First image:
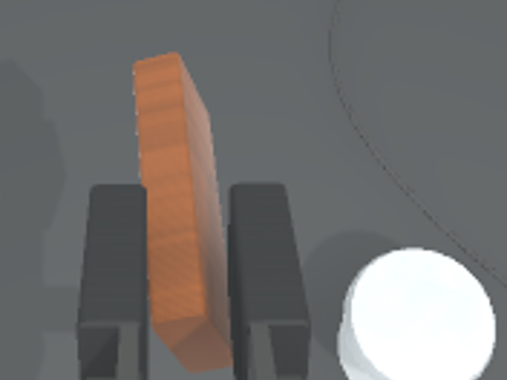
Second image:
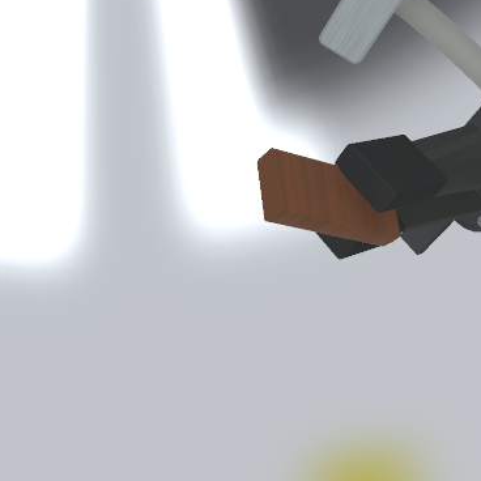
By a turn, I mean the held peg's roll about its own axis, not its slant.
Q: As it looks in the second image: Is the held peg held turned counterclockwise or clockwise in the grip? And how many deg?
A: Clockwise, 16.6°
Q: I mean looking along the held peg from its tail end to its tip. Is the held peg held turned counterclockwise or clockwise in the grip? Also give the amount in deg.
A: Counterclockwise, 16.6°
